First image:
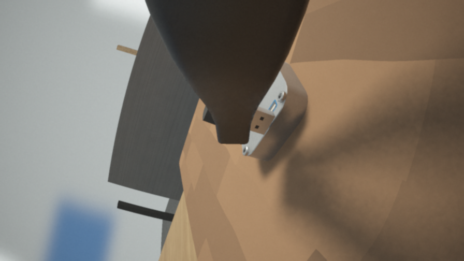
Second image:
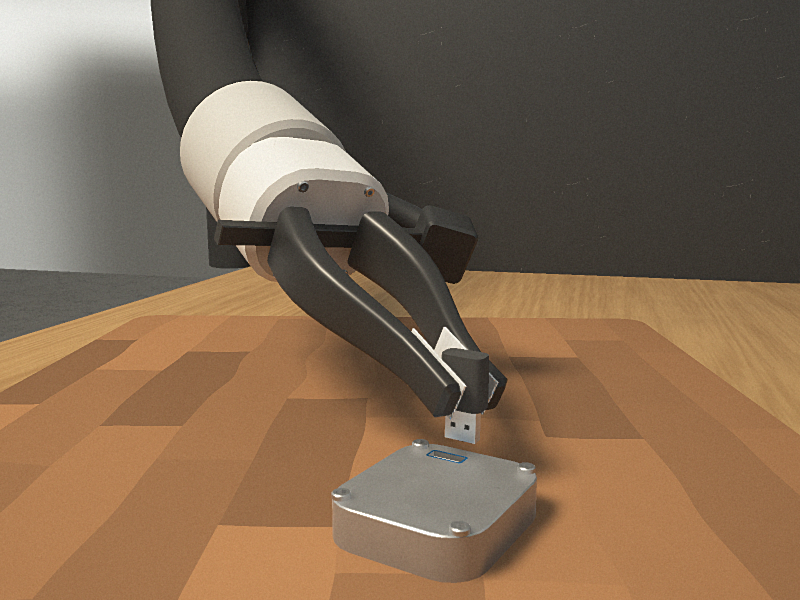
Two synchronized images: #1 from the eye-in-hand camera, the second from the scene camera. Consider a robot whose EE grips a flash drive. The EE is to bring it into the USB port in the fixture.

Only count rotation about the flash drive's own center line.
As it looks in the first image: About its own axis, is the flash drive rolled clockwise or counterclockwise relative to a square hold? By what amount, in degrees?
25 deg counterclockwise
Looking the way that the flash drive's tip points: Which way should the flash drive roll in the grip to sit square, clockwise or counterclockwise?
Clockwise
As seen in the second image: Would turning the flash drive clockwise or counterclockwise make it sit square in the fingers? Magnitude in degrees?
25 deg clockwise
